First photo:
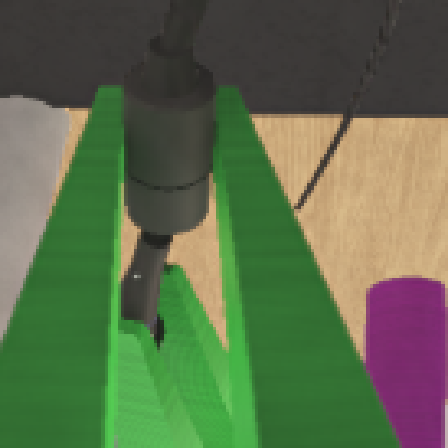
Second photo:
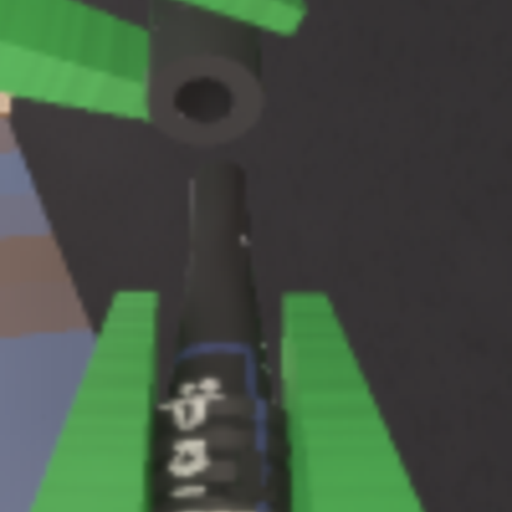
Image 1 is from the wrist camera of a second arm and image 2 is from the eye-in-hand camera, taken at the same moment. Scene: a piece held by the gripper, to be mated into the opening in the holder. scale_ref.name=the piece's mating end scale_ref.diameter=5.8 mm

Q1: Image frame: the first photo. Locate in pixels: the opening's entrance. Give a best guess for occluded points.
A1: x=167, y=205

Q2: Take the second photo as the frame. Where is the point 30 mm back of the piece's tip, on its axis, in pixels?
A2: x=220, y=427

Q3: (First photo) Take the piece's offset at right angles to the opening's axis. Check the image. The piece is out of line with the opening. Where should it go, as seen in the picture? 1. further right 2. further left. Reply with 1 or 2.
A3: 1

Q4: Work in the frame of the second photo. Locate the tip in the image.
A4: x=219, y=175

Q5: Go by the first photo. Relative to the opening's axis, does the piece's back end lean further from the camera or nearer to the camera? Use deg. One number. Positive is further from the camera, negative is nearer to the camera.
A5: +3.6

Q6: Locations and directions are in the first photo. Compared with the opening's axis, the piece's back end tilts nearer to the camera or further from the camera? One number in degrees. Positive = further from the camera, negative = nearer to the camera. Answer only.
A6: +3.6

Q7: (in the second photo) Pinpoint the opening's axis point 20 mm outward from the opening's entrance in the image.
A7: x=206, y=226

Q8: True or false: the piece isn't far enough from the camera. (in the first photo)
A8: False

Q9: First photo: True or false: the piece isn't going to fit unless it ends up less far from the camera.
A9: True

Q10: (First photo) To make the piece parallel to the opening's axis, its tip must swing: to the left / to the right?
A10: Left

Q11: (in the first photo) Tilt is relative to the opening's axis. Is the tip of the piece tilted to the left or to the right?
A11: The tip is tilted to the right.

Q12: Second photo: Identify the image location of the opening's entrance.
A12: x=204, y=101

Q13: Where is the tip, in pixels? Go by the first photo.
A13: x=156, y=235

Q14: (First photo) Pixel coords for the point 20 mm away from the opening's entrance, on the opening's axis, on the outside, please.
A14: x=165, y=283

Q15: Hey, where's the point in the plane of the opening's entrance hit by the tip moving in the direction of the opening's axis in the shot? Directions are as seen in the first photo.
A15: x=156, y=194

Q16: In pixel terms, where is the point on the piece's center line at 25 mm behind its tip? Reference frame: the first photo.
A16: x=131, y=313

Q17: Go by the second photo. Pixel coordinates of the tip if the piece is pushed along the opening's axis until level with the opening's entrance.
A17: x=218, y=118
